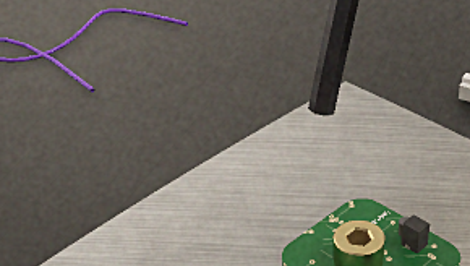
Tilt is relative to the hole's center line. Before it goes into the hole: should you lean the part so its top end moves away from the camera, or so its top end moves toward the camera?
toward
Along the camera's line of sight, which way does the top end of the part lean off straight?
Away from the camera
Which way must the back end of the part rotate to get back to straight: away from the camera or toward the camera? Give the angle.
Toward the camera, 18.9°
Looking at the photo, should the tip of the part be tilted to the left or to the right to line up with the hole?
To the right.
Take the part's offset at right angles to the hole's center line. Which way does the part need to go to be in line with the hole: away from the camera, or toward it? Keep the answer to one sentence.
It needs to go toward the camera.
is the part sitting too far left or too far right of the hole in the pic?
too far left
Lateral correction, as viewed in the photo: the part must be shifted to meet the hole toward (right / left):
Right
